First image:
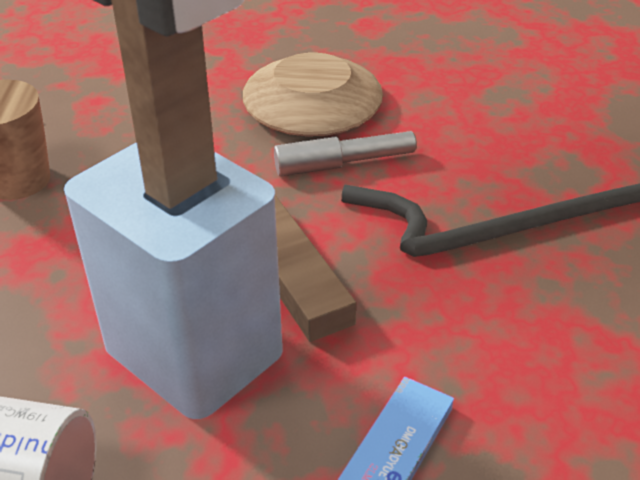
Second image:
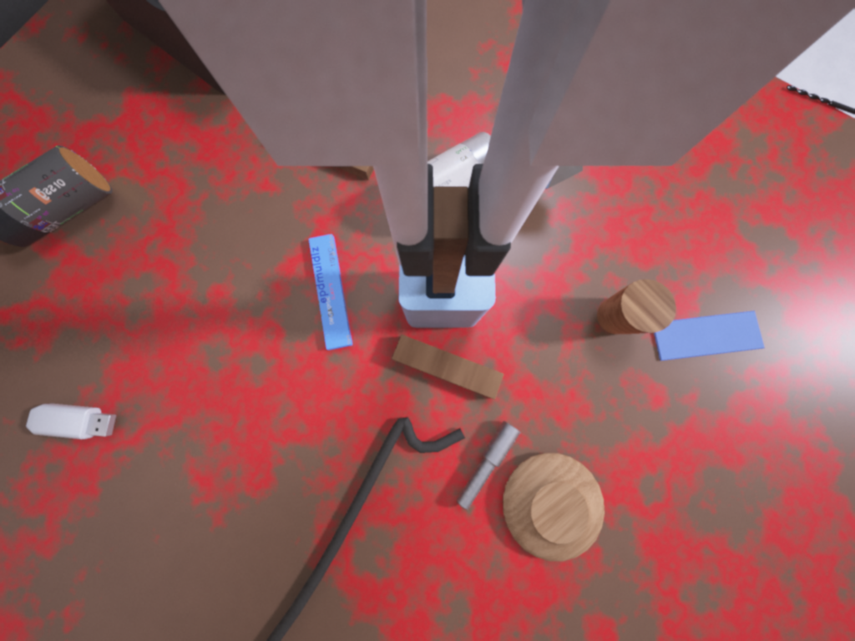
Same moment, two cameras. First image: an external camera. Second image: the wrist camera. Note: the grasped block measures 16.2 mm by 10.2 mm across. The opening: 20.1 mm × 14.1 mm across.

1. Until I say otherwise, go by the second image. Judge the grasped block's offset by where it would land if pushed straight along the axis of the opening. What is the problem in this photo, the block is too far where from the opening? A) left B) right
B
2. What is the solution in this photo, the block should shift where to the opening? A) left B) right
A
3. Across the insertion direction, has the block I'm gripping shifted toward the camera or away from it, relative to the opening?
It has shifted away from the camera.
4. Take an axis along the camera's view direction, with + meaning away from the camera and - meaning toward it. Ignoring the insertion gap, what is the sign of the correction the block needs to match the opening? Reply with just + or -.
-
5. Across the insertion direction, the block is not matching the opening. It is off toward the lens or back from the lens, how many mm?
Back from the lens, 0.8 mm.
